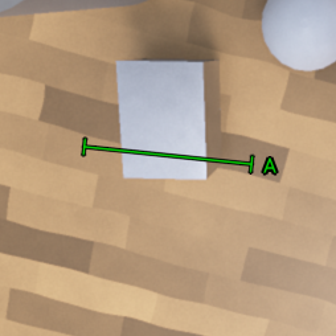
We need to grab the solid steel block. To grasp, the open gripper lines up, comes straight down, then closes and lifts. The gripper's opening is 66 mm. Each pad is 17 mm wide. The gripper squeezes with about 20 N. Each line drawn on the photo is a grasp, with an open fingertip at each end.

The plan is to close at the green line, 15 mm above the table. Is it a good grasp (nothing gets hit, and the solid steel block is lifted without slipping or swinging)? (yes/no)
yes
